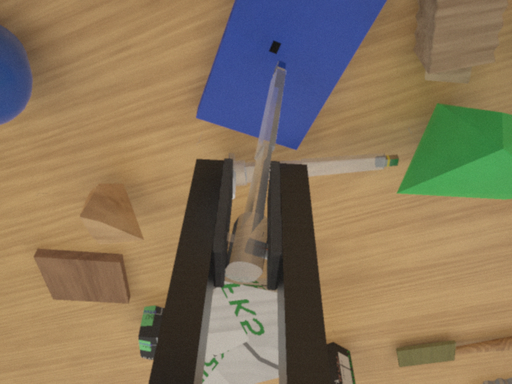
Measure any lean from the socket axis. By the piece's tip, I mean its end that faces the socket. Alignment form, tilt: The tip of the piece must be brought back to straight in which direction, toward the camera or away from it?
The tip must be brought back 8.3° away from the camera.
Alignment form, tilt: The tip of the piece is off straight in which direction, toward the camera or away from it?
The tip is off straight by 8.3° toward the camera.
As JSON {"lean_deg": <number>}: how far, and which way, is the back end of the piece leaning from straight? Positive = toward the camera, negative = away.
{"lean_deg": -8.3}
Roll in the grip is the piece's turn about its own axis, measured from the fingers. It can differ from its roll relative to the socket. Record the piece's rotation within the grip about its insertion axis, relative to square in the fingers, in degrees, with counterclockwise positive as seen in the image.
-17.9°
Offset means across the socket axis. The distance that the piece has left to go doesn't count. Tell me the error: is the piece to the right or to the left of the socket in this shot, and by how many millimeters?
To the right, 1 millimeter
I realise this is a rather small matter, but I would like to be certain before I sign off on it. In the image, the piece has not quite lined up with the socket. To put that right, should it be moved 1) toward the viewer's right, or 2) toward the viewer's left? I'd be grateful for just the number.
2
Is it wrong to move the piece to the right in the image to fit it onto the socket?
Yes
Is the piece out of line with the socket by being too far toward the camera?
No
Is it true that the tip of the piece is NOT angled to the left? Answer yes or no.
yes
